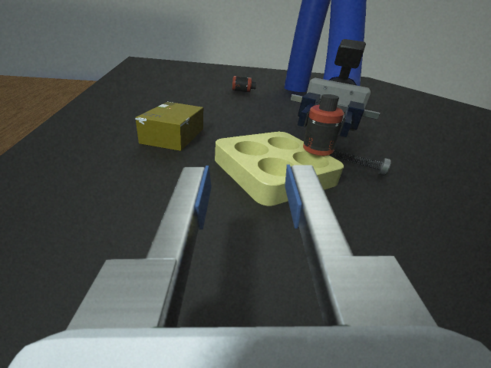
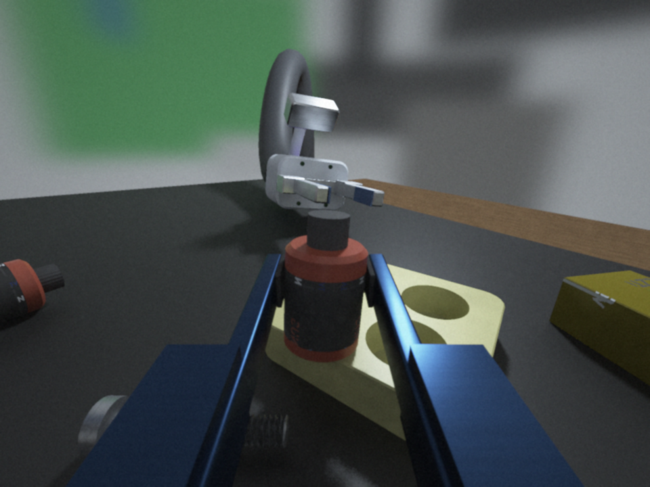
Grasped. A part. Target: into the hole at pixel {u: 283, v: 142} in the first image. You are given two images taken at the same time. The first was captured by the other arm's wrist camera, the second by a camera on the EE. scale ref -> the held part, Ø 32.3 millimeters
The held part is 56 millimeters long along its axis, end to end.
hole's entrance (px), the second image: (406, 341)
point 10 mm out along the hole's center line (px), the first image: (285, 134)
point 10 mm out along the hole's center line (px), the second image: (408, 322)
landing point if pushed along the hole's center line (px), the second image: (320, 342)
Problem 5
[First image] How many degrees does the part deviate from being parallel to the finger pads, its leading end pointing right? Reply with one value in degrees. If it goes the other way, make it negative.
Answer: 3
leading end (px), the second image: (320, 340)
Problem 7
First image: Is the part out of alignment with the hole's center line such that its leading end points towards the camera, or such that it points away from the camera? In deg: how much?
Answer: away, 3°
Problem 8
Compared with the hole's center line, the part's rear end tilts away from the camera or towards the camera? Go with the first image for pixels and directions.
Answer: towards
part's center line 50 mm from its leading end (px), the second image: (328, 229)
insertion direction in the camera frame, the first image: [-0.11, 0.84, 0.53]
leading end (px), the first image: (317, 149)
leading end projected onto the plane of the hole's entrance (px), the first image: (317, 150)
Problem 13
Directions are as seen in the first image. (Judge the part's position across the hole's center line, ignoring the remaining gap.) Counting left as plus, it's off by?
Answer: -37.6 mm
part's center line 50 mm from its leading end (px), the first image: (328, 102)
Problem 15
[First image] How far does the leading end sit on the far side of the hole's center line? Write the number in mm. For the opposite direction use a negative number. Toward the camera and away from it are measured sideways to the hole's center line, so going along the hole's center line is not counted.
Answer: -2.9
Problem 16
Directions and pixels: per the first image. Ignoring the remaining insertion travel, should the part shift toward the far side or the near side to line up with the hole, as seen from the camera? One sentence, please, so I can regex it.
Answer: It should shift toward the far side.
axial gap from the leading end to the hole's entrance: 1.1 mm
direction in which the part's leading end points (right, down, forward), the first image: [-0.05, 0.83, 0.56]
